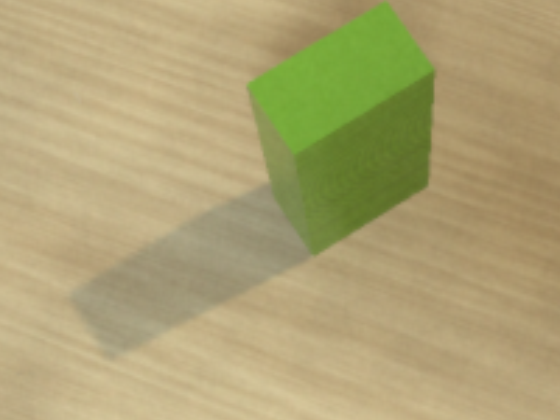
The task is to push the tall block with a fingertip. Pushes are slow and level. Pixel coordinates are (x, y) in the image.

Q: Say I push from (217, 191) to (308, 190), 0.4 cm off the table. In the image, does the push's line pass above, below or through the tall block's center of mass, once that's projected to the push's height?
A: Through it

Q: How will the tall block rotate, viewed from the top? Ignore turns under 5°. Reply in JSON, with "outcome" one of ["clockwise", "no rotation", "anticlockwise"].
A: {"outcome": "no rotation"}
